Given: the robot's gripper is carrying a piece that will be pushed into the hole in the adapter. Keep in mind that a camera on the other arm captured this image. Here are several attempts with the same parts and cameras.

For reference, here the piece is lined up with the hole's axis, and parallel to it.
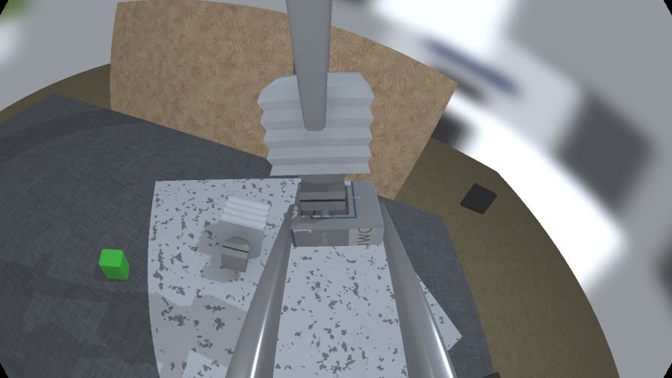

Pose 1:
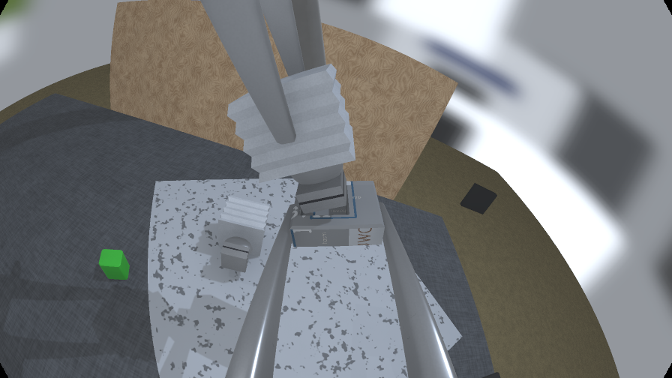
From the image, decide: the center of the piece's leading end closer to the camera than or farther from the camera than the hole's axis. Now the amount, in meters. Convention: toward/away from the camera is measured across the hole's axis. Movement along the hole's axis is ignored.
0.0034 m closer

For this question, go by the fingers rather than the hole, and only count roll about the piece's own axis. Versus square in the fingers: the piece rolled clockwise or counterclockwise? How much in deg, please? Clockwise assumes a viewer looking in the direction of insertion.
2.4 degrees counterclockwise

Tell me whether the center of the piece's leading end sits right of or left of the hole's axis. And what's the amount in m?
0.0016 m right

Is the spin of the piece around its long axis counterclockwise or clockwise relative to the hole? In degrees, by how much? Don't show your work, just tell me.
2.1 degrees clockwise

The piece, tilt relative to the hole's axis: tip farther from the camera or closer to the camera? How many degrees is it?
3.3 degrees closer

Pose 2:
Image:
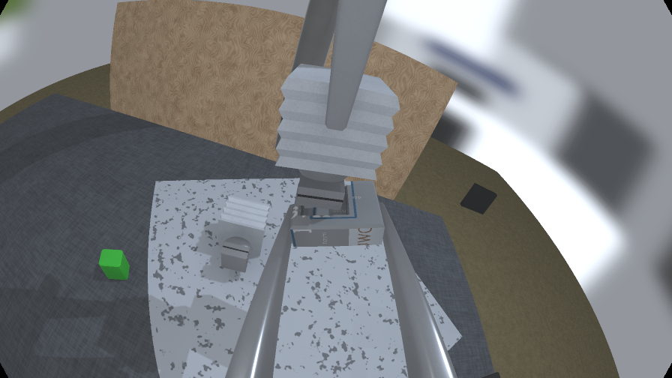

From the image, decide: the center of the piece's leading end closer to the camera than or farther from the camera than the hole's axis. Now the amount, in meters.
0.0003 m closer

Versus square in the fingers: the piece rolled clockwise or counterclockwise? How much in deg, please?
0.0 degrees

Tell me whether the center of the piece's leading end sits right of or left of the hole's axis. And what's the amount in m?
0.0027 m left

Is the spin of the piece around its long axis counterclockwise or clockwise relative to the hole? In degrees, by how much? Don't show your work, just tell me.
0.0 degrees

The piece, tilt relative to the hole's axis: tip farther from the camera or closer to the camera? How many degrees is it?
2.7 degrees farther

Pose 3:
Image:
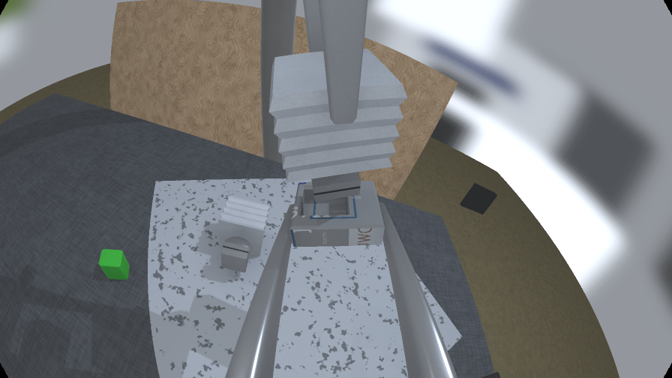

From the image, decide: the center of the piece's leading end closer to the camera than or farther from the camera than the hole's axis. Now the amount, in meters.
0.0006 m farther

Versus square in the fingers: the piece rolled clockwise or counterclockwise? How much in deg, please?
0.4 degrees clockwise

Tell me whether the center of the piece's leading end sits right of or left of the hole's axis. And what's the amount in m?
0.0061 m right

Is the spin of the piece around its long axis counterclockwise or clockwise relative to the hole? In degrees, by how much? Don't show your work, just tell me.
10.0 degrees counterclockwise

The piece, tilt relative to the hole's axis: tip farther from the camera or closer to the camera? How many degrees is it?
15.5 degrees farther

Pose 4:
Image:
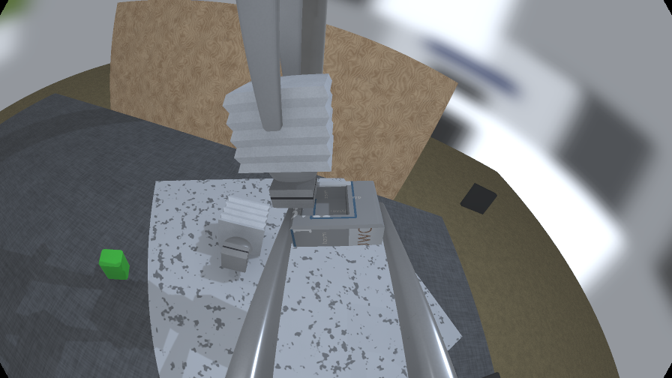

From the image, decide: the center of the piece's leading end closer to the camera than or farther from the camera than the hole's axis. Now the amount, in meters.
0.0057 m farther

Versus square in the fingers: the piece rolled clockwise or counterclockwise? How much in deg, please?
0.8 degrees counterclockwise

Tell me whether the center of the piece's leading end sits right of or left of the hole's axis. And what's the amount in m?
0.0171 m left

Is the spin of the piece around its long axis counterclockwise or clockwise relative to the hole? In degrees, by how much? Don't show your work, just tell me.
1.6 degrees clockwise

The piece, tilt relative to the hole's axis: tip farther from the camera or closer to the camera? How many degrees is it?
0.7 degrees closer
